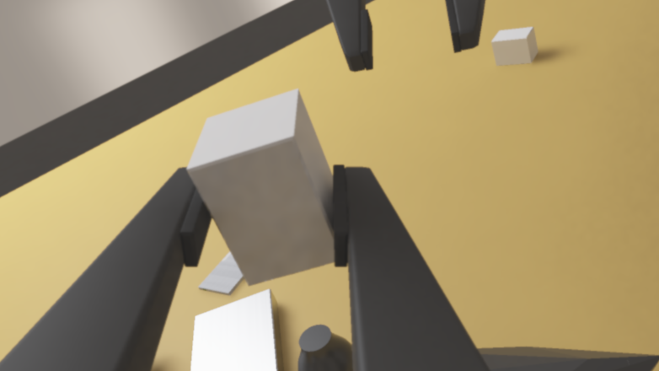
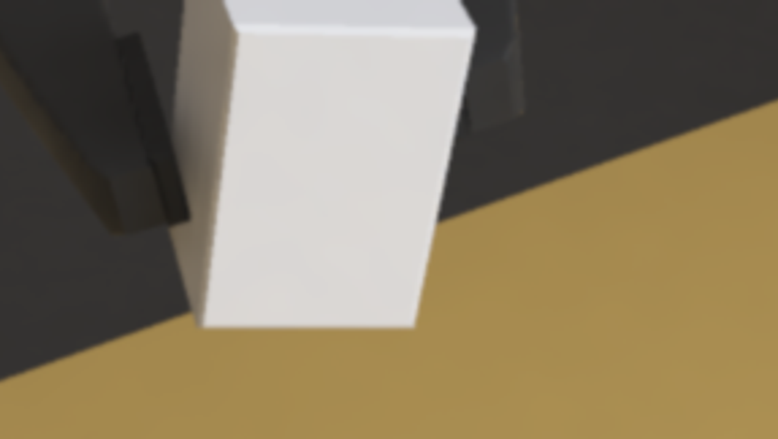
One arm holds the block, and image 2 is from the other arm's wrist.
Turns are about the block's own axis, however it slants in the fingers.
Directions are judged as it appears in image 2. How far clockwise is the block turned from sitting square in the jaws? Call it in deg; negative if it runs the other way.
19
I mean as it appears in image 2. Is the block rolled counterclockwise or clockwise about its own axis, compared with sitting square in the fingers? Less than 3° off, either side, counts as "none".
clockwise
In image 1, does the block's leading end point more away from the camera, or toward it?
away
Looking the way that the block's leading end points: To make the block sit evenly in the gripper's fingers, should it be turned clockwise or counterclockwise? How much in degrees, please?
clockwise, 19°
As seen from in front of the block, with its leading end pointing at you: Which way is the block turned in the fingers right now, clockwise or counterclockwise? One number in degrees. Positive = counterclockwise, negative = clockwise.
-19
